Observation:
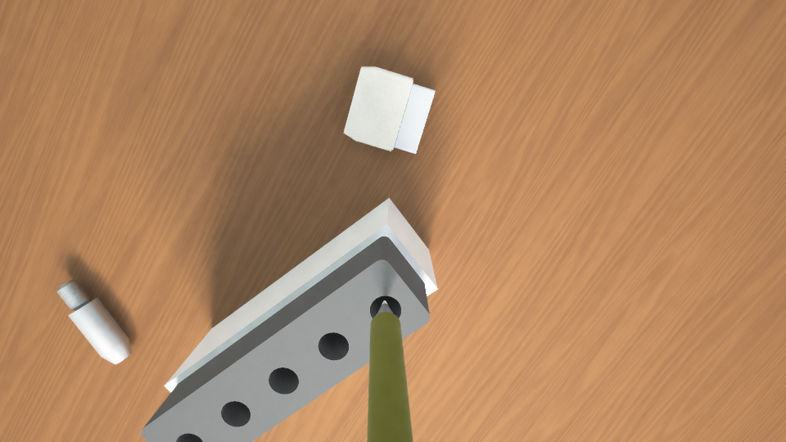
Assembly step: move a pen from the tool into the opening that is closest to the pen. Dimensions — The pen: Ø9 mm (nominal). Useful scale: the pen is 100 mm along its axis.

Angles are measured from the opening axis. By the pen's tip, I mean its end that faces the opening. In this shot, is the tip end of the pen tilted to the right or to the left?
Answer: It's tilted to the left.

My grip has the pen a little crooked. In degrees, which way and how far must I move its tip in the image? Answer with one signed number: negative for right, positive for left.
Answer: -2°

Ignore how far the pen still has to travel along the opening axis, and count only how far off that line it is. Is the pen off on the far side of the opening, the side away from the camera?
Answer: No
